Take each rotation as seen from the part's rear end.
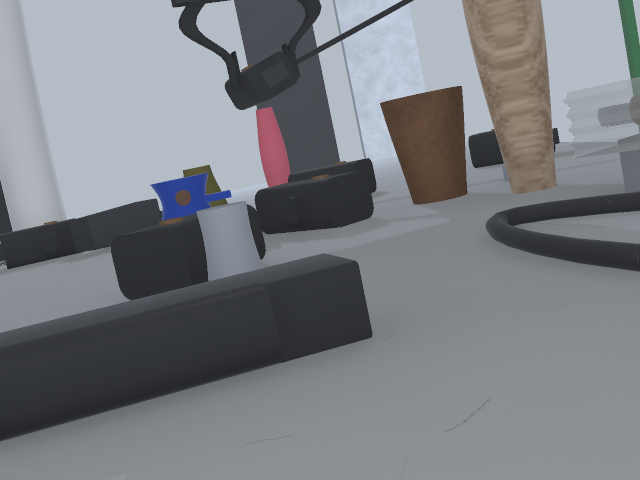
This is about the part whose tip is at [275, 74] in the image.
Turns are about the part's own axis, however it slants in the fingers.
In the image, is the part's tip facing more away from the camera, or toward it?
toward
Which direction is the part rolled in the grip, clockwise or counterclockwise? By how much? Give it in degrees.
clockwise, 20 degrees
